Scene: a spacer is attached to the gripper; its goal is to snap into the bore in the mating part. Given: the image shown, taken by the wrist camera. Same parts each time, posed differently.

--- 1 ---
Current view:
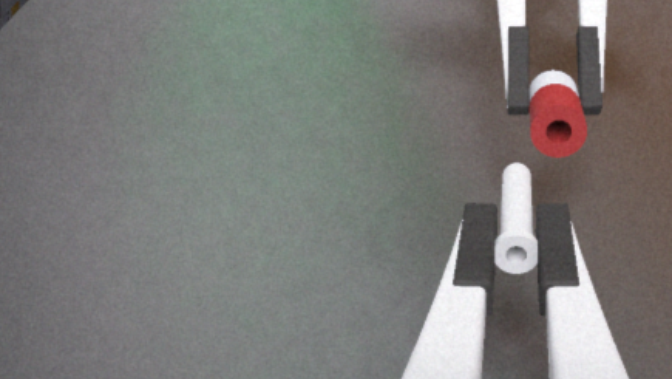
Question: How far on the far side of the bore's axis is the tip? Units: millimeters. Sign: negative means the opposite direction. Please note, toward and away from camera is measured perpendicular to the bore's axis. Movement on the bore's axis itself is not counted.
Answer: -1

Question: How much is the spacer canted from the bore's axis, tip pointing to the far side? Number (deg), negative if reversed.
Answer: 0

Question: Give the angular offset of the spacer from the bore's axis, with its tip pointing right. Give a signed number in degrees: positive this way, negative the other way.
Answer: 0
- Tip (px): x=516, y=175
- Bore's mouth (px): x=558, y=131
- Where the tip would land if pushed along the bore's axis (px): x=516, y=130

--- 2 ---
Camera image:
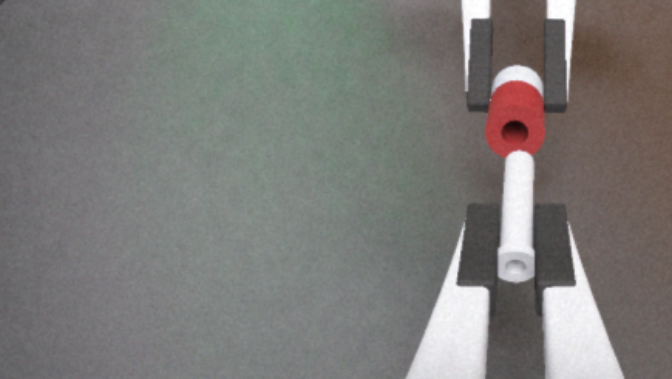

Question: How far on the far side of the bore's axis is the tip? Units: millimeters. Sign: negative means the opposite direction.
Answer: -2

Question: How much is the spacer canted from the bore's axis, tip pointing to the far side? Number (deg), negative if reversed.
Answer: -10
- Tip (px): x=519, y=162
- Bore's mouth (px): x=514, y=132
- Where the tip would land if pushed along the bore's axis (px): x=520, y=127
